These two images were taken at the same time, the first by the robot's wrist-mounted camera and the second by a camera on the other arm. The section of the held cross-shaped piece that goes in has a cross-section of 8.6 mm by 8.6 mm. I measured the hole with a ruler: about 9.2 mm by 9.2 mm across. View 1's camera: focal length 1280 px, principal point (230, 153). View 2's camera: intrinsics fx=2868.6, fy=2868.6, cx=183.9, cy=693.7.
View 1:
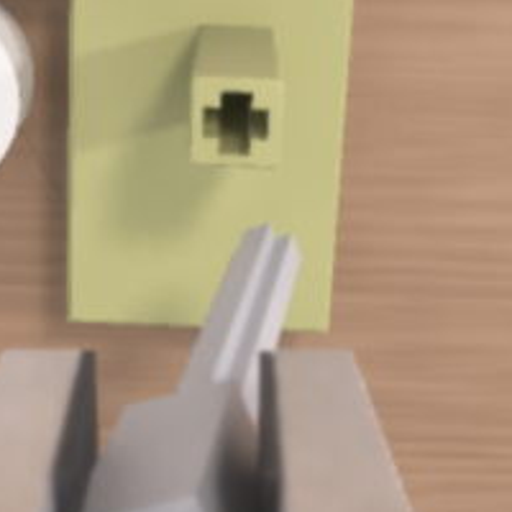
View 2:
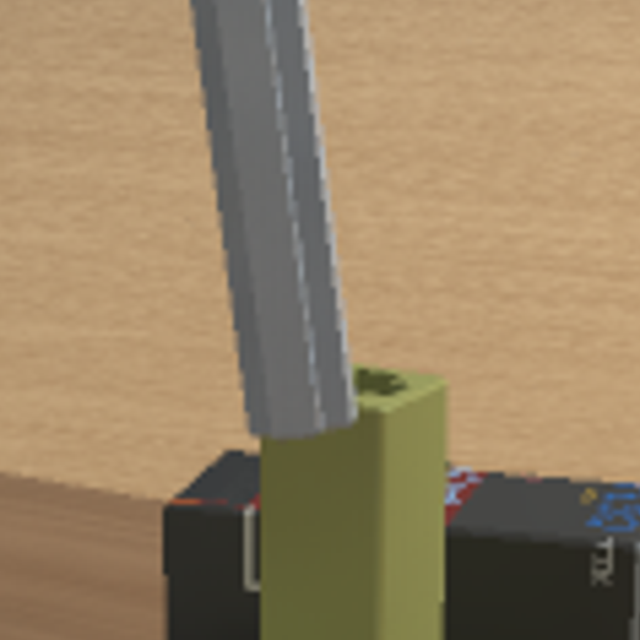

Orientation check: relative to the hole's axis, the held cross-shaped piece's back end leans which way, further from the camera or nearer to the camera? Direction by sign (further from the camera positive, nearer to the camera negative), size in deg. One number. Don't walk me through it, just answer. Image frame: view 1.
-1
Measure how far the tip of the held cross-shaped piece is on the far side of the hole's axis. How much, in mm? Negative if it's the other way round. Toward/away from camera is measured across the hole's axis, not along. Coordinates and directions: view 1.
18.9
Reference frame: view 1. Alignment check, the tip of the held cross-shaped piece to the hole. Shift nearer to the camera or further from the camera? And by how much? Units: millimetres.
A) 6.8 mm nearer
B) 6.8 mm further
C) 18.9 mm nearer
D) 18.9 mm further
C
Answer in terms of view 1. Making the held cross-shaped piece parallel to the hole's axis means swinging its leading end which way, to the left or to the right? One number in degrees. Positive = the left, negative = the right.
9
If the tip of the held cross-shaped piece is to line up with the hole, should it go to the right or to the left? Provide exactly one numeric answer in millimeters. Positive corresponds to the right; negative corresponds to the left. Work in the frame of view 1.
-3.7
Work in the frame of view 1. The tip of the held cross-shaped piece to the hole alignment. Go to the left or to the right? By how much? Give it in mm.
3.7 mm left
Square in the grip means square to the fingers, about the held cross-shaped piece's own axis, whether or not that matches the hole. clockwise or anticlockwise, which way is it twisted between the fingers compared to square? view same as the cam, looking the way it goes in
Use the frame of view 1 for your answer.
anticlockwise
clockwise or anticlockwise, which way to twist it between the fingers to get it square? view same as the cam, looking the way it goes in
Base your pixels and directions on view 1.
clockwise
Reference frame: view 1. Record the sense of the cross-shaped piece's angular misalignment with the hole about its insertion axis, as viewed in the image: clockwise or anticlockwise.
anticlockwise
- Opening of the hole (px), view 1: (235, 123)
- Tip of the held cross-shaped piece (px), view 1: (268, 253)
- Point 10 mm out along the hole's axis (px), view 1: (235, 144)
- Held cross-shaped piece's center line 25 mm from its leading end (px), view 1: (242, 324)
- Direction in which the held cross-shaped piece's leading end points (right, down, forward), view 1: [0.15, -0.28, 0.95]
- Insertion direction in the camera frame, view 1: [0.00, -0.29, 0.96]
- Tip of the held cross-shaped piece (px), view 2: (303, 429)
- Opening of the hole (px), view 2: (355, 383)
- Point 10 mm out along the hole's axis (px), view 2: (356, 272)
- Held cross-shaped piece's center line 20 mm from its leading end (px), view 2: (272, 186)
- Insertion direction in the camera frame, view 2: [0.01, 0.93, 0.36]
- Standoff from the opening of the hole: 1.1 mm
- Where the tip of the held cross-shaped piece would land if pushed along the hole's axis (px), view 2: (303, 442)
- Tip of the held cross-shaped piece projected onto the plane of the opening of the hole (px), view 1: (268, 250)
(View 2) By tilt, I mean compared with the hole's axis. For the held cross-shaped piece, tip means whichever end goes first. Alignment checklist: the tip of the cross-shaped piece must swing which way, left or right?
left
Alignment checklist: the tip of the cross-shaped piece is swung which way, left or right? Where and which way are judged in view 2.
right
